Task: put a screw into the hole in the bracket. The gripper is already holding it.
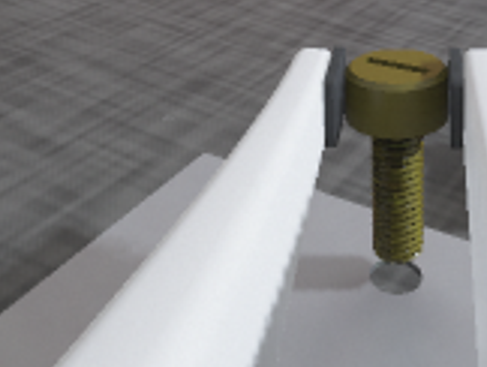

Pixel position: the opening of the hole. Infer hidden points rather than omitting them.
[395, 275]

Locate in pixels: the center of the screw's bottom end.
[398, 249]

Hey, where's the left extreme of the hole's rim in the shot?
[369, 272]

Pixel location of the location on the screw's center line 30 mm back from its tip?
[396, 106]

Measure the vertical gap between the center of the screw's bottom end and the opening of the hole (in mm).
5.0 mm

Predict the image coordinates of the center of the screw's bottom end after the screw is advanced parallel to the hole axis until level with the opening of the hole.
[396, 270]

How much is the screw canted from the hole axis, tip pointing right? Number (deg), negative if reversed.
5

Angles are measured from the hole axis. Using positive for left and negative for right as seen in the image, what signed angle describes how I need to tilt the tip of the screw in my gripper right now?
5°

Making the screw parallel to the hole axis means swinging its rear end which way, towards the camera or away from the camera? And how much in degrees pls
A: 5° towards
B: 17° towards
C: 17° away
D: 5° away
A
